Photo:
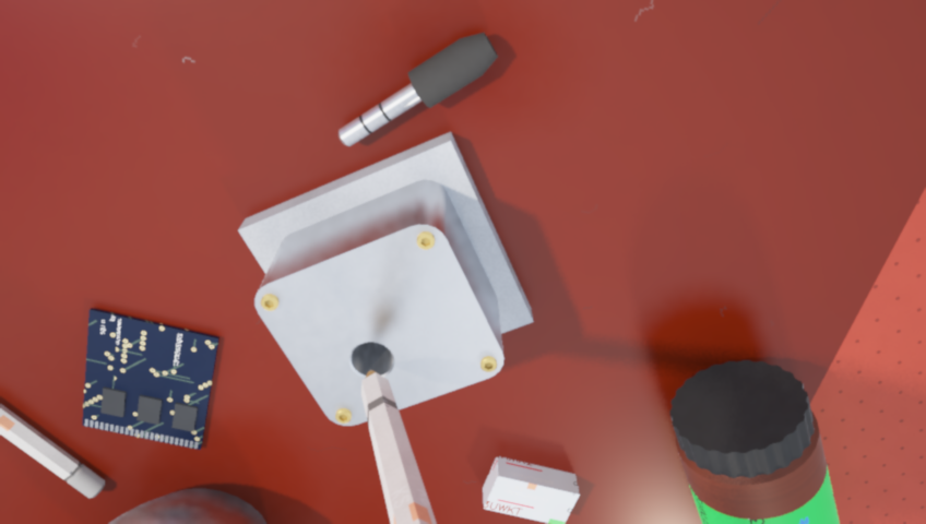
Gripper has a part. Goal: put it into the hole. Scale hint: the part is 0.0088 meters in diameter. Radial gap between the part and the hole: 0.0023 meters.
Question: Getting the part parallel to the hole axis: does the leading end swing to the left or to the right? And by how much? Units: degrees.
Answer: 9° right
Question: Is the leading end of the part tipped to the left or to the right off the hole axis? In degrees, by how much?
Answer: 9° left
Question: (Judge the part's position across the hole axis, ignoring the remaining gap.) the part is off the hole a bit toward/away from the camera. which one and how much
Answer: toward, 2 mm
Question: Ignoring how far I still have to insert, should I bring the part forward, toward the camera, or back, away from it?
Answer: I should bring it back.
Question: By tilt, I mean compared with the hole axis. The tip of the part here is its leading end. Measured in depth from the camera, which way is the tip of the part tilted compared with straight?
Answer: Away from the camera
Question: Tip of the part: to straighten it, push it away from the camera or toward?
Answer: Toward
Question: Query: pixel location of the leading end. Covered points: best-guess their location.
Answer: (370, 370)
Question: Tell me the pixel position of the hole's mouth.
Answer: (371, 360)
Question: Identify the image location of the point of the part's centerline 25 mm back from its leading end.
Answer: (379, 403)
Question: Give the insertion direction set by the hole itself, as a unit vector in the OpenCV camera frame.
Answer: [0.00, -0.46, 0.89]
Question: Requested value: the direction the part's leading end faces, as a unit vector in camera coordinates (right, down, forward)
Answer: [-0.22, -0.21, 0.95]
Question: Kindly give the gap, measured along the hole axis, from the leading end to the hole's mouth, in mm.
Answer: 8
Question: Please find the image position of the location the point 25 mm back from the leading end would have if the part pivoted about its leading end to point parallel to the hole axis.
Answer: (361, 425)
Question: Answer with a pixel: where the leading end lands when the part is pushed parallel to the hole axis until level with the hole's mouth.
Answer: (372, 356)
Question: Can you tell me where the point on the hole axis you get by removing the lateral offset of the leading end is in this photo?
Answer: (369, 375)
